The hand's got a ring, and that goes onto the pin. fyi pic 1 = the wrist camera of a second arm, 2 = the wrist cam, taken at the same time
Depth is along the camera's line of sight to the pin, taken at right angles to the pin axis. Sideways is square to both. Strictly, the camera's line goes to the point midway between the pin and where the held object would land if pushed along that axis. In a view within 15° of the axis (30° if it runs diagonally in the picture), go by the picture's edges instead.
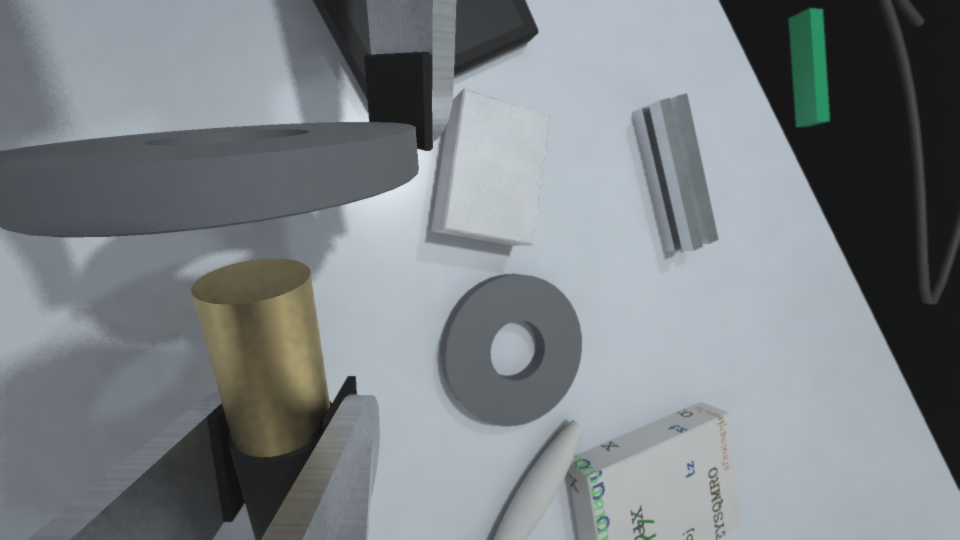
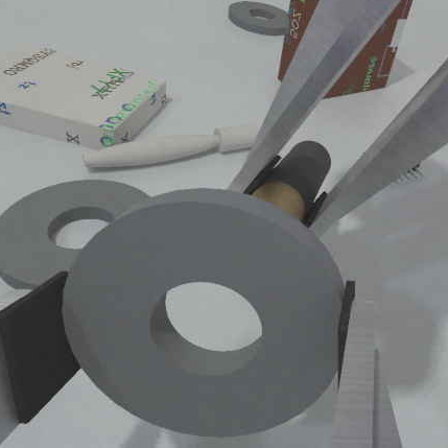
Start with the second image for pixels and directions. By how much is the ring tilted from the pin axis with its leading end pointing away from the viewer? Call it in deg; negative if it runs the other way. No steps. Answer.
-2
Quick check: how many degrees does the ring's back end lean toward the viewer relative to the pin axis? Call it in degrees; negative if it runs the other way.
-2
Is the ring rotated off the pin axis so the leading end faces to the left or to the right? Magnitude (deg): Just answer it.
3° left
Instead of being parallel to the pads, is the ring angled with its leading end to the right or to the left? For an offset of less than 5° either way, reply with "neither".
neither
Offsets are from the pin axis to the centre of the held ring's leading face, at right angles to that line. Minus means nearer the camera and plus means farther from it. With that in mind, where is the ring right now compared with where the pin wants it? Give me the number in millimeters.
+7.3 mm
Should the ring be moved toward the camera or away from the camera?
toward the camera
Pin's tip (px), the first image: [253, 278]
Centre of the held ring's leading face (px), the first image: [244, 182]
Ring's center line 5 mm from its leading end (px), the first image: [236, 149]
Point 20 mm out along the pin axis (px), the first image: [226, 147]
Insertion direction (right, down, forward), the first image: [-0.03, 0.92, 0.40]
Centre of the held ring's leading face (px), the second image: [218, 308]
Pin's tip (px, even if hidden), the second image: [248, 250]
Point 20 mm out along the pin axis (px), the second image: [216, 295]
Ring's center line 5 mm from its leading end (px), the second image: [209, 323]
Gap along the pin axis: 13.5 mm
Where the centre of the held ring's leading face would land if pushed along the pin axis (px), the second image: [238, 276]
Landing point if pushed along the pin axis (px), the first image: [259, 260]
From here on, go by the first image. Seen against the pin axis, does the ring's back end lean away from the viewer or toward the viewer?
Away
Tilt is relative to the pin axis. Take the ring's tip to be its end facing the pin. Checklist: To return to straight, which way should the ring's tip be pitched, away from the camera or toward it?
The tip should be pitched 3° away from the camera.
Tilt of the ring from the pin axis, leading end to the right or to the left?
Right
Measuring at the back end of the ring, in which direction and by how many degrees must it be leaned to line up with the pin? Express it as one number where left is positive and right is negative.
-2°
